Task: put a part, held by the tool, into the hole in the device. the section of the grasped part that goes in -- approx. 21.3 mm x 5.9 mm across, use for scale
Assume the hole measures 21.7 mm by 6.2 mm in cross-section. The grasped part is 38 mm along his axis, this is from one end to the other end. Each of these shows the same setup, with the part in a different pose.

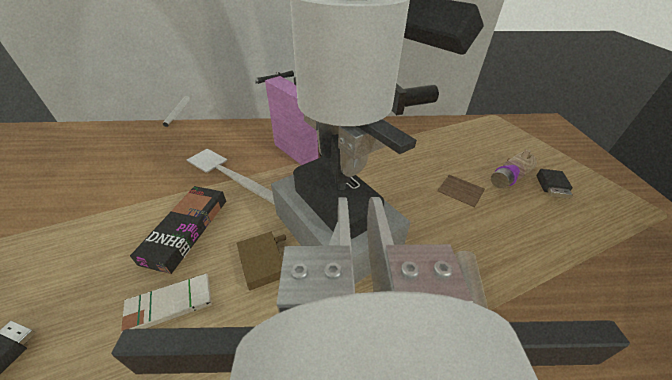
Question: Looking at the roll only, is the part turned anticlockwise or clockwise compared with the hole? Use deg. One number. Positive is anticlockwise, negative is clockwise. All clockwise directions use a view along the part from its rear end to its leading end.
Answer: -25
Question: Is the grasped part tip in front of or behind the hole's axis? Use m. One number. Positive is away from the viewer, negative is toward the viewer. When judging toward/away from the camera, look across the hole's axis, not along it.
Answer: -0.0052
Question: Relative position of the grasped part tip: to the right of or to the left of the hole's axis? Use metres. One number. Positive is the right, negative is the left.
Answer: -0.0075
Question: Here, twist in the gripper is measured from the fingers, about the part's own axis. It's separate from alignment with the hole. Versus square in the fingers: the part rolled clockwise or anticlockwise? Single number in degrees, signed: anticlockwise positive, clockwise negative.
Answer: -25
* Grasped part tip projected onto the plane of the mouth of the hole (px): [339, 183]

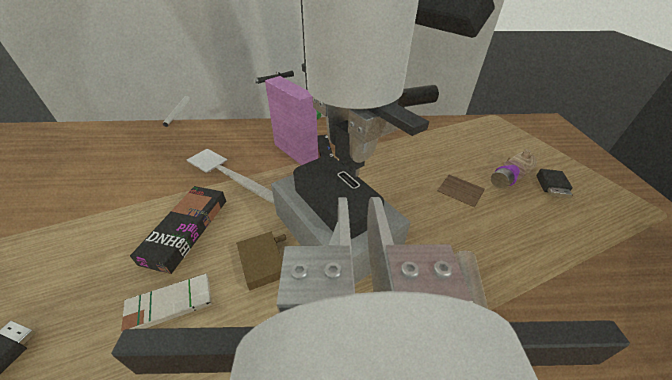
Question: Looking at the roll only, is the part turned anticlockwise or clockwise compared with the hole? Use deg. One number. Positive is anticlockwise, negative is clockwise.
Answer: 0
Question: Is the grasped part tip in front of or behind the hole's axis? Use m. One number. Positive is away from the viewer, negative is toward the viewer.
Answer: 0.0000
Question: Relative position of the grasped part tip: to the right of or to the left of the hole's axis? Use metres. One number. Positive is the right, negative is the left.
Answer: 0.0000
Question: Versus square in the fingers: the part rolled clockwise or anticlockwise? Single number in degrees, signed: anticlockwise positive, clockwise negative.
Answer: 0
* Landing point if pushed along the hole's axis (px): [348, 179]

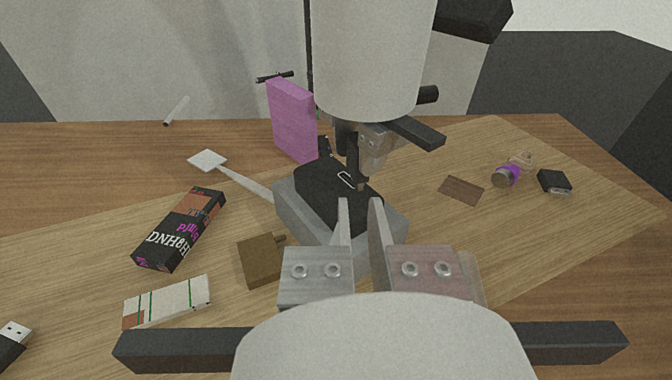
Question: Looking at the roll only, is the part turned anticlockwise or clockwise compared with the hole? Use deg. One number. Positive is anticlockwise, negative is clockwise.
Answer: -23
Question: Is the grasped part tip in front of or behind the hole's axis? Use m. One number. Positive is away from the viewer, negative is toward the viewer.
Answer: -0.0155
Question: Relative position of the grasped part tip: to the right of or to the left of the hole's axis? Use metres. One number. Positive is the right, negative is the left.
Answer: 0.0065
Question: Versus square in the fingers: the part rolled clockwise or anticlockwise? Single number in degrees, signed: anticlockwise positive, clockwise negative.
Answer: -23
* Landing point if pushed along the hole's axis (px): [355, 192]

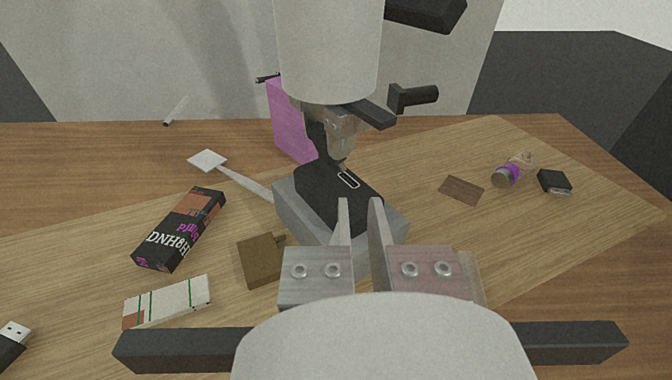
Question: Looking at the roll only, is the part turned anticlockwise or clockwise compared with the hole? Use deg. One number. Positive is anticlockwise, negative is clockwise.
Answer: 0
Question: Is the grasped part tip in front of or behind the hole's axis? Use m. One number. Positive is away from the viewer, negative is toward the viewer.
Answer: 0.0011
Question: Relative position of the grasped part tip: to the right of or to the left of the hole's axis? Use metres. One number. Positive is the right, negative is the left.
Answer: -0.0096
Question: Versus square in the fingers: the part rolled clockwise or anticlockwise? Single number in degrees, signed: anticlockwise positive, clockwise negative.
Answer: 2
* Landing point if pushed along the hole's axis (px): [337, 178]

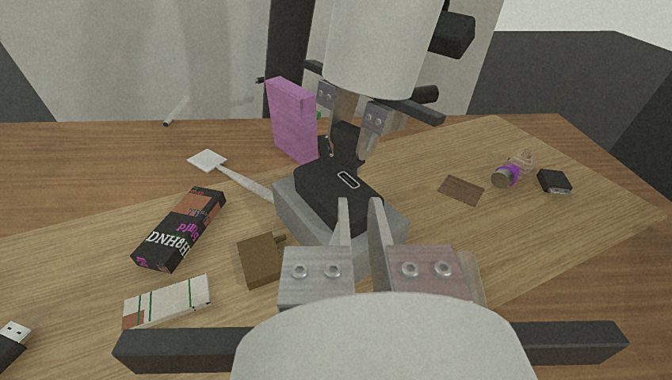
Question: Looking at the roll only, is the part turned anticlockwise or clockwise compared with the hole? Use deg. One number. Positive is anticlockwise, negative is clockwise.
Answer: 11
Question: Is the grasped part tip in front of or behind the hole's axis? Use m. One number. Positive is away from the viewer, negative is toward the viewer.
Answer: 0.0001
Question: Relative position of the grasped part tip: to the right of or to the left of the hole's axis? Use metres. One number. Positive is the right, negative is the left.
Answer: 0.0001
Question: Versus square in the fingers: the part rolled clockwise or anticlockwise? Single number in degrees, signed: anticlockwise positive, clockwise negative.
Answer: 0
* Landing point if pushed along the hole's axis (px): [348, 179]

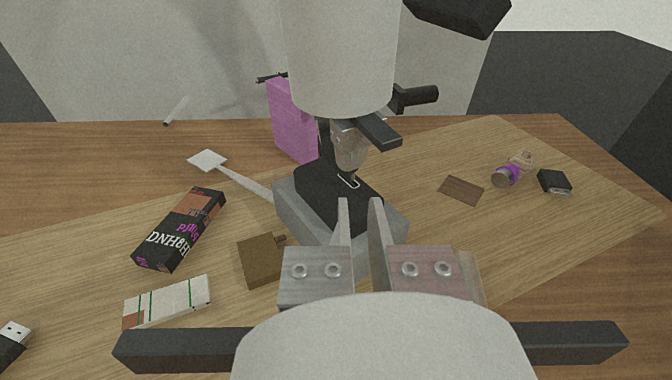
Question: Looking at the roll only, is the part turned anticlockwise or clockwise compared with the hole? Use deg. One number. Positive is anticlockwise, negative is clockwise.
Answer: 6
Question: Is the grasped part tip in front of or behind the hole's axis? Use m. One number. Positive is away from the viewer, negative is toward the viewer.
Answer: -0.0074
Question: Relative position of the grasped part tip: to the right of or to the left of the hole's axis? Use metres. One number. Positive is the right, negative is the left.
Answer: -0.0040
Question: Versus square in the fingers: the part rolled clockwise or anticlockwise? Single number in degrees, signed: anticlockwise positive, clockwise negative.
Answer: 17
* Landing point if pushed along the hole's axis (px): [343, 185]

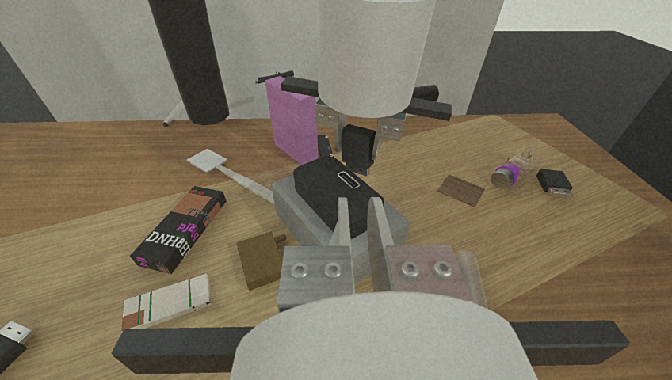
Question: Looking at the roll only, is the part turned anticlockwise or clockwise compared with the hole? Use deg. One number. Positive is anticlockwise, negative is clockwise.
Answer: 21
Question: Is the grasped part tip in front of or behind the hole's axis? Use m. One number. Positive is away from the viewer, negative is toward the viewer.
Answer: 0.0043
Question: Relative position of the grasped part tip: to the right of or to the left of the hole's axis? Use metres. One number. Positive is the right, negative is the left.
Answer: 0.0071
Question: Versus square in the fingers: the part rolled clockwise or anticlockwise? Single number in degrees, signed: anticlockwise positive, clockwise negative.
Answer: -18
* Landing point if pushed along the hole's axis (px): [357, 177]

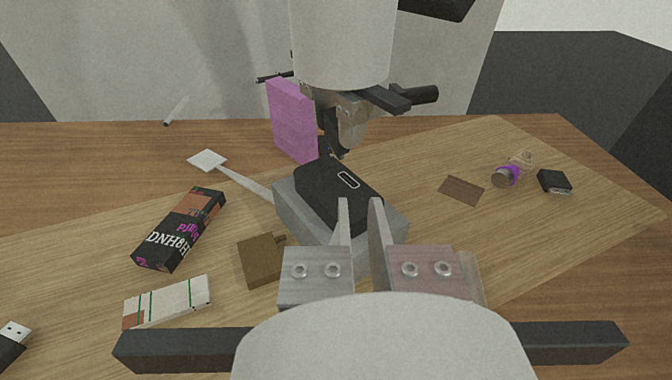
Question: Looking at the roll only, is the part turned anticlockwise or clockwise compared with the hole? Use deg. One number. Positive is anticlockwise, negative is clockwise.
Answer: -9
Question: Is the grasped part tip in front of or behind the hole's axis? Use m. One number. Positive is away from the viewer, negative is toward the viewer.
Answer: 0.0158
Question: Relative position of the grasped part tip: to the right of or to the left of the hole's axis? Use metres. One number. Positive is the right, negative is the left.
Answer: -0.0110
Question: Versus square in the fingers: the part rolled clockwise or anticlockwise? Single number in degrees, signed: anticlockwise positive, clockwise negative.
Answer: -10
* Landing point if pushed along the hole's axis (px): [336, 167]
